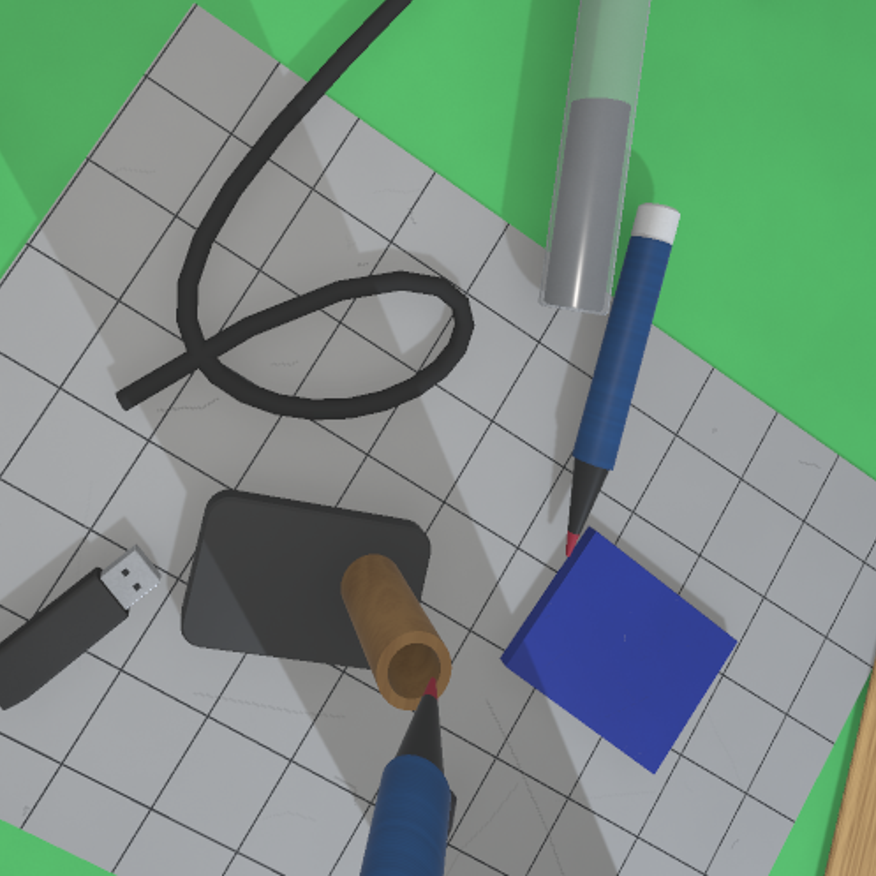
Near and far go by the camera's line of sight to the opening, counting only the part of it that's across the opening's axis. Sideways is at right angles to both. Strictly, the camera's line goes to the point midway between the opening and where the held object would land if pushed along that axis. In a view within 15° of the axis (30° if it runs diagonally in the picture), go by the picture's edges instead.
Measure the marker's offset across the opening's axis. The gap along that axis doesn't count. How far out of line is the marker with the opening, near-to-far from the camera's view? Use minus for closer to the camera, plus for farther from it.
-2 mm

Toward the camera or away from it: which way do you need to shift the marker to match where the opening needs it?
Away

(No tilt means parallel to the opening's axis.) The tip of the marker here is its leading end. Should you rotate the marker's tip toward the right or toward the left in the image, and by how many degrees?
Toward the left, 24°

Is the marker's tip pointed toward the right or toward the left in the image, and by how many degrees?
Toward the right, 24°

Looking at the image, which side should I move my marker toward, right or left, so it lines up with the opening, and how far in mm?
Left, 3 mm

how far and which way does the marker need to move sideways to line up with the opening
3 mm left

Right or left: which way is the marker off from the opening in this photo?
It's off to the right.
